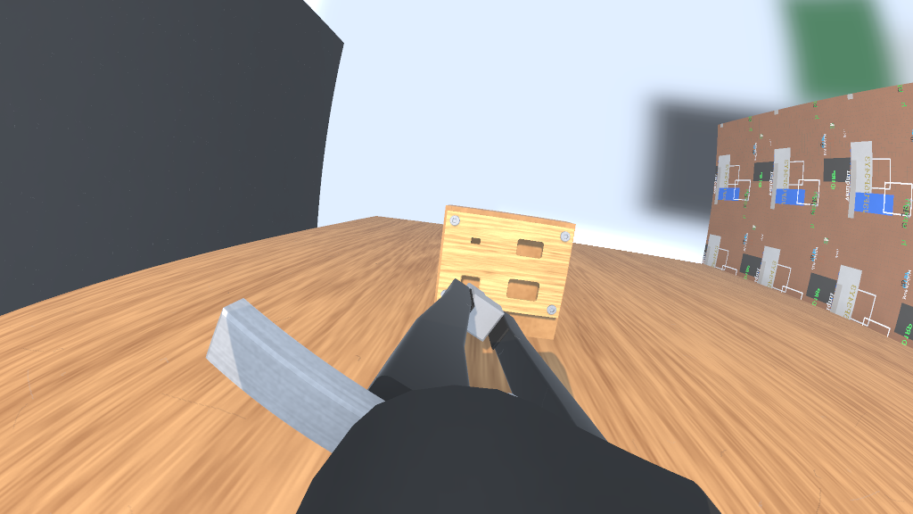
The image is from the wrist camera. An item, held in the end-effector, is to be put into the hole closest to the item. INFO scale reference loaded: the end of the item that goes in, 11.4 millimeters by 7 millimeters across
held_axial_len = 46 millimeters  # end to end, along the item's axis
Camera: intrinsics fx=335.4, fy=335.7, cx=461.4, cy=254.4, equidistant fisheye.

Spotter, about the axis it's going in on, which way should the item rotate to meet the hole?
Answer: Counterclockwise
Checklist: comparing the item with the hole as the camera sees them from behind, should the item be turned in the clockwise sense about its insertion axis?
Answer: No
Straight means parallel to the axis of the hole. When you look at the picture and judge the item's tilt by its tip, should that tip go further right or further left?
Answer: The tip should go further right.
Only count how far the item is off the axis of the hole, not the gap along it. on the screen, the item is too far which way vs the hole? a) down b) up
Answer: b
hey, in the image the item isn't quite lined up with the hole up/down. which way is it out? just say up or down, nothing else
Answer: up
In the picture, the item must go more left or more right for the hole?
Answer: More left
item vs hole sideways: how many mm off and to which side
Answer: 4 mm, right
